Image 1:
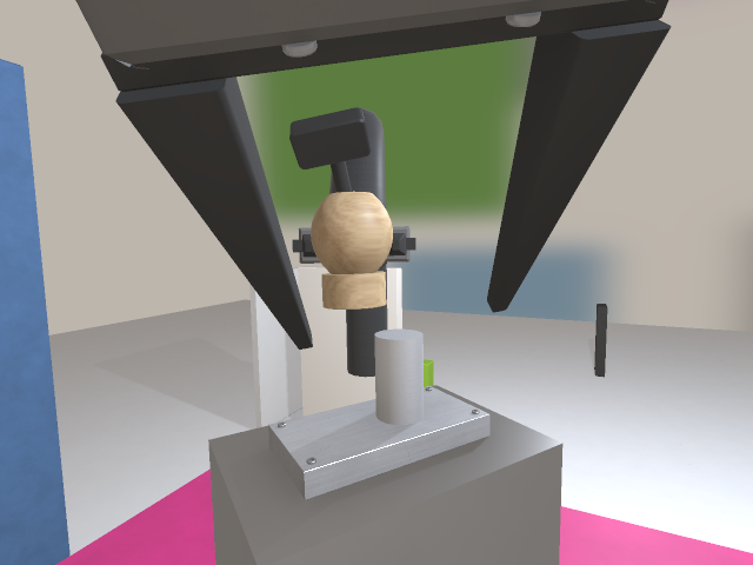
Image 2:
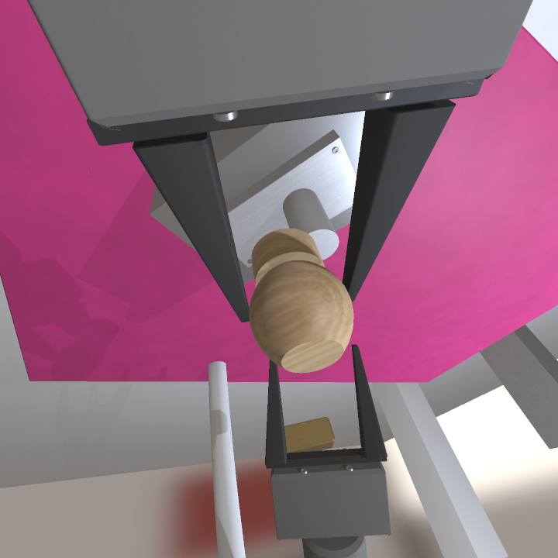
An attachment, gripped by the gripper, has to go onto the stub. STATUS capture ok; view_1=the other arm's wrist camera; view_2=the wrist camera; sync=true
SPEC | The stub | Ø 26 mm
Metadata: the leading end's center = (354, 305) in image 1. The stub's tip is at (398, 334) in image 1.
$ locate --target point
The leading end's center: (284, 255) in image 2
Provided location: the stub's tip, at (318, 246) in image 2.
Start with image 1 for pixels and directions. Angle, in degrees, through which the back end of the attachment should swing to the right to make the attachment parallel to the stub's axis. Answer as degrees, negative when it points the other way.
1
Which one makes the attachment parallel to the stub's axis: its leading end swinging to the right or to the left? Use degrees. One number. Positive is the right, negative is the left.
-1
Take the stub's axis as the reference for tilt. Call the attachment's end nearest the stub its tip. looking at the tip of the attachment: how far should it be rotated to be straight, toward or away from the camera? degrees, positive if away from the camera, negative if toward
+2°
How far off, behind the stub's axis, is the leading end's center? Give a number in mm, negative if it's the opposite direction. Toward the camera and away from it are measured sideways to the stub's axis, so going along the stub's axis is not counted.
10.9
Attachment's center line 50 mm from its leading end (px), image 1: (351, 215)
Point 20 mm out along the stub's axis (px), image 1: (398, 297)
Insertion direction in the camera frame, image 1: [0.02, 0.99, 0.10]
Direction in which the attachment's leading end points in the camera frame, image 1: [0.03, 1.00, 0.07]
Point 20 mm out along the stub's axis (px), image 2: (328, 270)
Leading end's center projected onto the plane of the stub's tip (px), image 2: (279, 238)
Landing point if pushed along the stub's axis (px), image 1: (355, 330)
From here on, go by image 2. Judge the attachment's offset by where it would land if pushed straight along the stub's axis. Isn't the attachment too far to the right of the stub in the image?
No
